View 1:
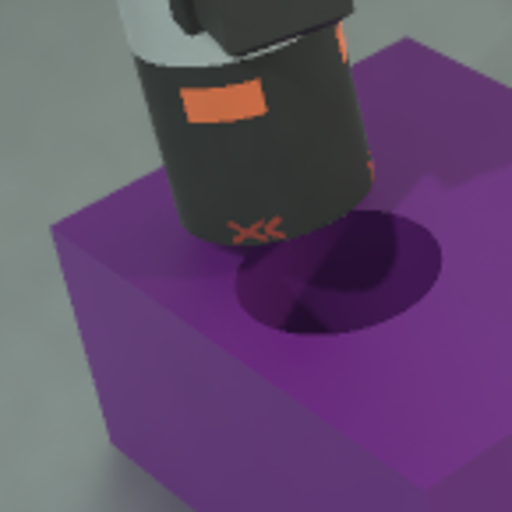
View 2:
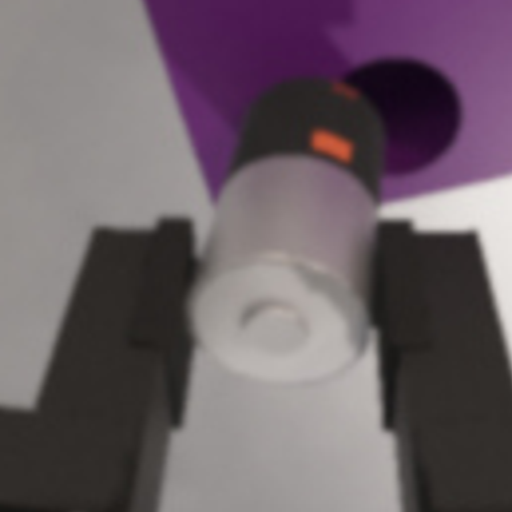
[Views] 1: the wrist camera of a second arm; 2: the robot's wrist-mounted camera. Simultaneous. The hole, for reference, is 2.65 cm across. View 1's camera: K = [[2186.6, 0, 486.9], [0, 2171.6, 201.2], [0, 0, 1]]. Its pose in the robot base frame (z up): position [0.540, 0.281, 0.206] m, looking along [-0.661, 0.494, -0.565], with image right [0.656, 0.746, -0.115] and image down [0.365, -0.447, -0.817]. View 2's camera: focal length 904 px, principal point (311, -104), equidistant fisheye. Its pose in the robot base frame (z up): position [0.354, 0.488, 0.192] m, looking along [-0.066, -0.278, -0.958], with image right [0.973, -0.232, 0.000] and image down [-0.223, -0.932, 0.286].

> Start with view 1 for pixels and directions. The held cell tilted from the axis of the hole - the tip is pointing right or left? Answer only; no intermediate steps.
Right
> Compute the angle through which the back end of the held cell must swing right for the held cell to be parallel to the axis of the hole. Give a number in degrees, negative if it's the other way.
2.5
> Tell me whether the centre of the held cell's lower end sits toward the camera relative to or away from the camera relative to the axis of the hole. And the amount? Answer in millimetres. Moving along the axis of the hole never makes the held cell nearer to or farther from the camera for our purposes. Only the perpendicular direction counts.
Away, 13.8 mm
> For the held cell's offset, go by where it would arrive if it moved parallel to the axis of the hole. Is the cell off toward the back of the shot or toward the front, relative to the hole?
Toward the back
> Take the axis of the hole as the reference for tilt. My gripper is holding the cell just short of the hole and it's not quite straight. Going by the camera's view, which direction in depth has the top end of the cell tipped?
Away from the camera
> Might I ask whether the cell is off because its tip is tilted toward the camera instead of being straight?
Yes
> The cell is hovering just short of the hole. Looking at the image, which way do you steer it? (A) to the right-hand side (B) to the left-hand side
A
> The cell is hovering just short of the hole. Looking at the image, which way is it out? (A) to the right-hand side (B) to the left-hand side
B
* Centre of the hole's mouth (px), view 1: (338, 270)
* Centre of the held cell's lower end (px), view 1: (277, 194)
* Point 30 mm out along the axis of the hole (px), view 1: (299, 68)
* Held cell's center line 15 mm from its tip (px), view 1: (251, 93)
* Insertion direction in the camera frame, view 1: [0.12, 0.82, 0.57]
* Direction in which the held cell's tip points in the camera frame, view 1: [0.17, 0.85, 0.49]
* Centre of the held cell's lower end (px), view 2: (313, 137)
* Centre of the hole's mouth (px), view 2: (392, 119)
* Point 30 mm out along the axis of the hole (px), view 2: (407, 214)
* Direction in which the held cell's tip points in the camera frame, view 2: [0.10, -0.30, 0.95]
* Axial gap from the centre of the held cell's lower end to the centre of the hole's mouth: 4.0 mm
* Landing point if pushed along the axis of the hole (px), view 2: (313, 125)
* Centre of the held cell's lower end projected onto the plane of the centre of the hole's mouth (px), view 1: (282, 219)
